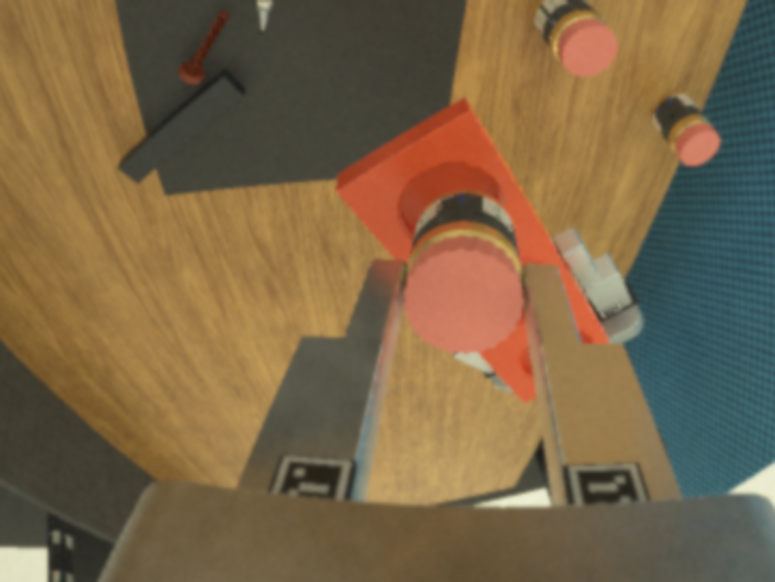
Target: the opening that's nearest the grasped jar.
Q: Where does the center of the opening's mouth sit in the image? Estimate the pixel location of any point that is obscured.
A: [451, 209]

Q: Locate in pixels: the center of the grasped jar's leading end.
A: [465, 234]

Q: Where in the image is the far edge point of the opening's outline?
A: [460, 248]

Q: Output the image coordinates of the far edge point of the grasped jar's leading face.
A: [473, 274]

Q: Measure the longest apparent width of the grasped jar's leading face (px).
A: 89 px

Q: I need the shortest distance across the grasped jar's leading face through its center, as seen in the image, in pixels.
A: 82 px

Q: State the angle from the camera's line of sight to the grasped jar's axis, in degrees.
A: 23°

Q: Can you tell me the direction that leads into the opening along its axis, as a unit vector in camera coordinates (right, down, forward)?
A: [-0.17, -0.63, 0.76]

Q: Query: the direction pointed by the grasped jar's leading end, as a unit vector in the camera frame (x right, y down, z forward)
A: [-0.03, -0.45, 0.89]

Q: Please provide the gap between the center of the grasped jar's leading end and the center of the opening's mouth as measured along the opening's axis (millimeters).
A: 14.1 mm

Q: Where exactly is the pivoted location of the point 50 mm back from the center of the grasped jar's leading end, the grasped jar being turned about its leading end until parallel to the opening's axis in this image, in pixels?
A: [484, 312]

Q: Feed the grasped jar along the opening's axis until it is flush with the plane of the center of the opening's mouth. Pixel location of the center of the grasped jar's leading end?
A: [461, 217]

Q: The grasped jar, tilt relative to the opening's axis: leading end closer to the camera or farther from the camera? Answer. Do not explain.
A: Farther

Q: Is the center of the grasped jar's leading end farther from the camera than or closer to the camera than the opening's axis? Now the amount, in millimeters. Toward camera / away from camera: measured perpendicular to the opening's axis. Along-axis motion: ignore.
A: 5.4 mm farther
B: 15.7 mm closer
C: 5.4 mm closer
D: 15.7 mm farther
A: A

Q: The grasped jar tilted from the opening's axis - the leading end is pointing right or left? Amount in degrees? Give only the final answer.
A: Right, 6°
